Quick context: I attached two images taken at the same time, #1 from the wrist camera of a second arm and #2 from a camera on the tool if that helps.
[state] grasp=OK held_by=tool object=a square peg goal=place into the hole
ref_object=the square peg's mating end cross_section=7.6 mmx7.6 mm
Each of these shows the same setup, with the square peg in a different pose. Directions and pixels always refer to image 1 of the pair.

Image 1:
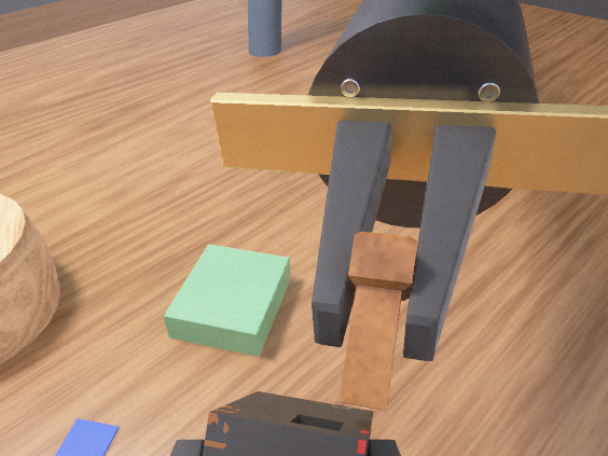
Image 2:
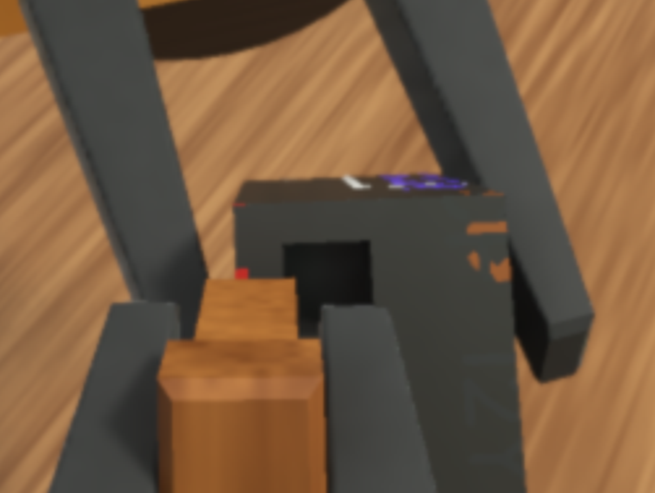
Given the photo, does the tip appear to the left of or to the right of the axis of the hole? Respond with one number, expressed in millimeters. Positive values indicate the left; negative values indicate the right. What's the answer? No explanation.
-7.0

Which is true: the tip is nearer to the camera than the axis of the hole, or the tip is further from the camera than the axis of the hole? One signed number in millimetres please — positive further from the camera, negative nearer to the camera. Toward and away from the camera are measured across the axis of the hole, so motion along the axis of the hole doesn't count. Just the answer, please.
1.7

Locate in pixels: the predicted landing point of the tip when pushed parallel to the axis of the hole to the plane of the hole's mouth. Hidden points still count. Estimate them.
x=360, y=427

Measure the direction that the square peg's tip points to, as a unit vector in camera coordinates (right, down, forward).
[-0.18, 0.95, -0.26]

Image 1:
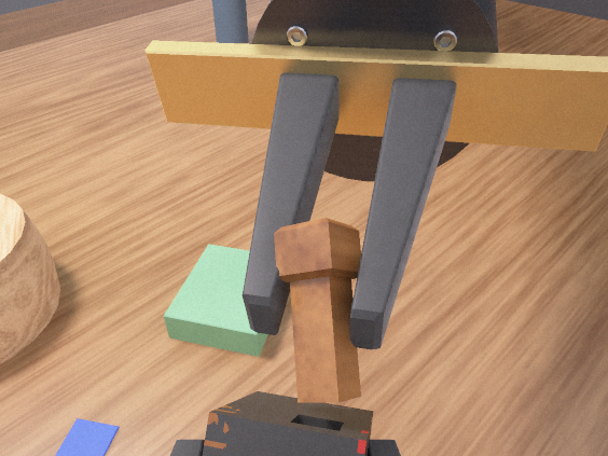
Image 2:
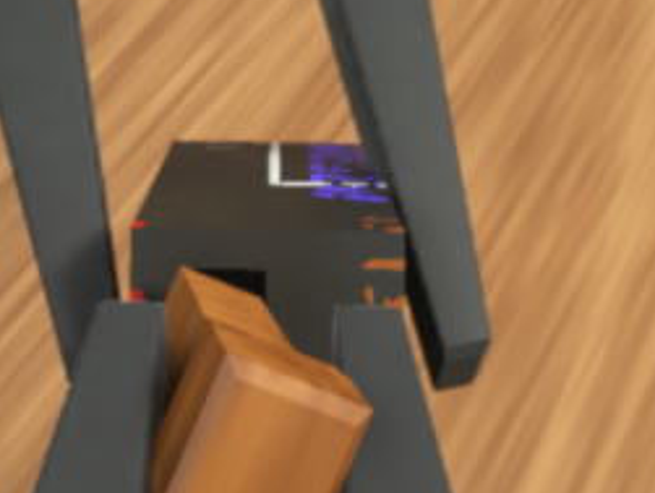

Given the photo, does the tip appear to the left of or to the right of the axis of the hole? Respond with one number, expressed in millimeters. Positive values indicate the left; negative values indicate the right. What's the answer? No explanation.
-1.4

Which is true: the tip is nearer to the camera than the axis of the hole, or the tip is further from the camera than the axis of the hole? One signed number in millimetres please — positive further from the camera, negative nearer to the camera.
-0.5

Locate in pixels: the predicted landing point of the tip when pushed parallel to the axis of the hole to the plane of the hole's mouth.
x=326, y=424

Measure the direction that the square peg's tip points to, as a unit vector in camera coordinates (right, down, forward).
[0.07, 0.99, -0.15]
